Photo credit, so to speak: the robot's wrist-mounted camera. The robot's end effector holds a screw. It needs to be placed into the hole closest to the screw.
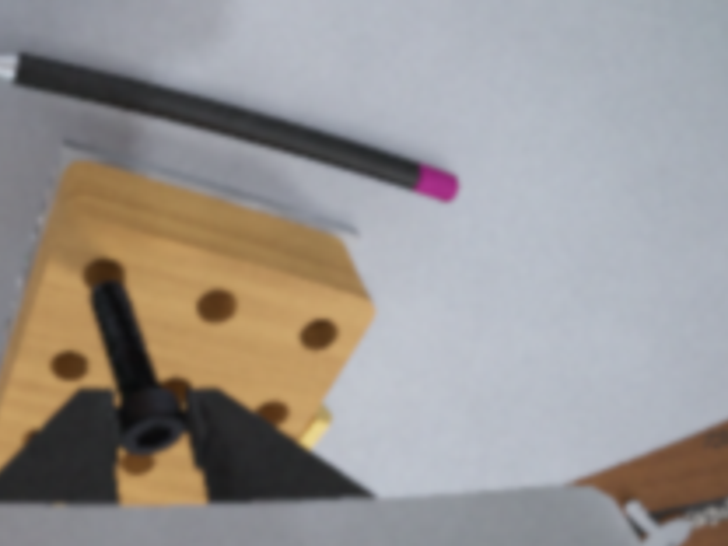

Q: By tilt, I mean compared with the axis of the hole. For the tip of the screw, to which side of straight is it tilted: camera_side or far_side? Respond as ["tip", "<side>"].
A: ["tip", "camera_side"]
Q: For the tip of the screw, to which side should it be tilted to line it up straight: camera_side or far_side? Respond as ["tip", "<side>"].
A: ["tip", "far_side"]
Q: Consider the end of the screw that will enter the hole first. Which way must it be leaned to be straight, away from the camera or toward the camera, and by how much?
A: Away from the camera, 11°
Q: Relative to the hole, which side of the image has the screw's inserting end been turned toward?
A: Left
